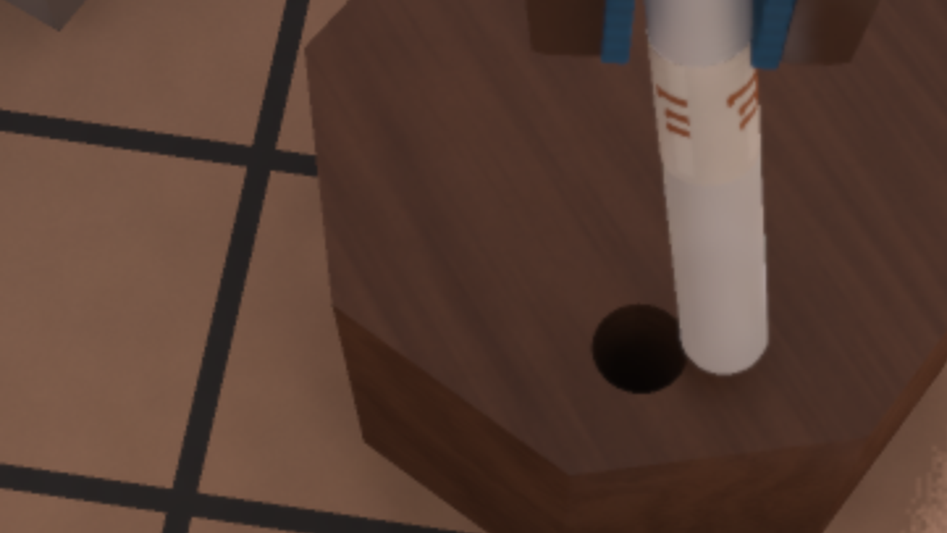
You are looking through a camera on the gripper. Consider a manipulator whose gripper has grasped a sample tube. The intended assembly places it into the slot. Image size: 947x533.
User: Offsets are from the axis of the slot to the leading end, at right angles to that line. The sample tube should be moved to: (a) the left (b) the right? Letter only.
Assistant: a

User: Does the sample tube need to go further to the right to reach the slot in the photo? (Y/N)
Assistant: N

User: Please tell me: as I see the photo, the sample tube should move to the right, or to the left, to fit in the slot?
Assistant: To the left

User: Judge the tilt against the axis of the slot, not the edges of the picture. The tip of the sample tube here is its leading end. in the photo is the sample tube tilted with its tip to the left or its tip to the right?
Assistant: right

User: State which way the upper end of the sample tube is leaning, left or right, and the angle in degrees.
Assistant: Left, 11 degrees

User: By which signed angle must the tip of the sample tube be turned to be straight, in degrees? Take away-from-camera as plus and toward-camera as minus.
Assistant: +12°

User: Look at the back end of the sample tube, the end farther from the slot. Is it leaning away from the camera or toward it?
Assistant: Away
